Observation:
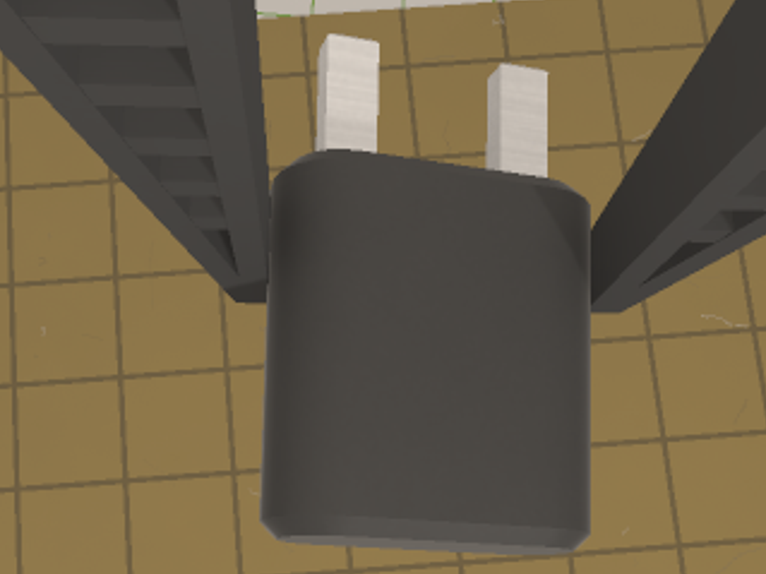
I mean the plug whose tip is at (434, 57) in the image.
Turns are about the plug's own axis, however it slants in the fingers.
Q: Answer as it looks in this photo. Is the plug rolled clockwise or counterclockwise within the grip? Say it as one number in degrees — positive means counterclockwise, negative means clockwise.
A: -15
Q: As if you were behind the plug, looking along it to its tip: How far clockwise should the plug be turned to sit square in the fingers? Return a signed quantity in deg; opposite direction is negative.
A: -15
